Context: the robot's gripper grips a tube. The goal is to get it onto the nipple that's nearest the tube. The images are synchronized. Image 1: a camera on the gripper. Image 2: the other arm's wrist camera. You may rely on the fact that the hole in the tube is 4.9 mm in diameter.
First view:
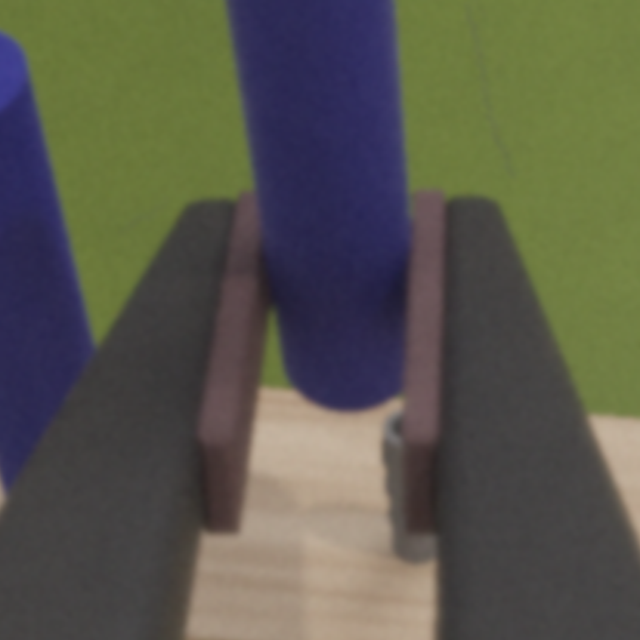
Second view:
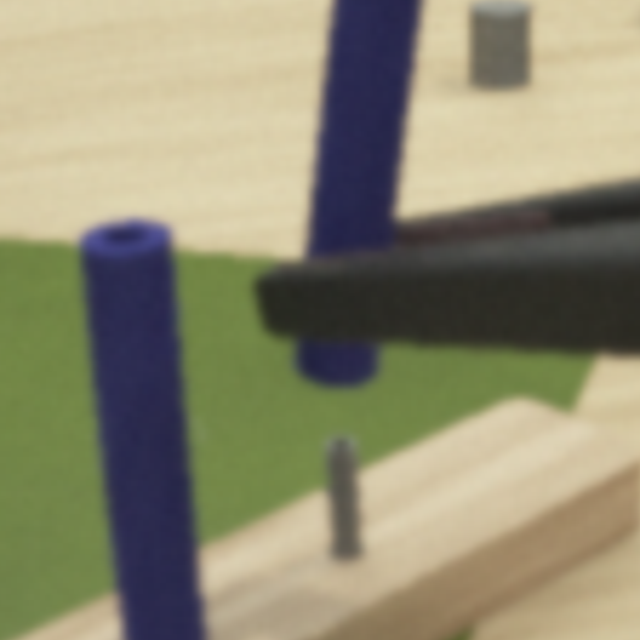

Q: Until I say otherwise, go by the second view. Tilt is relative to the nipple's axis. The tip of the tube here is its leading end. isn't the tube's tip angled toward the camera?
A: no
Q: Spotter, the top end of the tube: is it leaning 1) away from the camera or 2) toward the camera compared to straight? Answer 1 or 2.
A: 2
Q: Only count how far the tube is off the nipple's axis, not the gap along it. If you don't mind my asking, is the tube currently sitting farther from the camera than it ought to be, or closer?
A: closer
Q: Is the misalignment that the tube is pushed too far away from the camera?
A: No
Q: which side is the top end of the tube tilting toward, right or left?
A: right
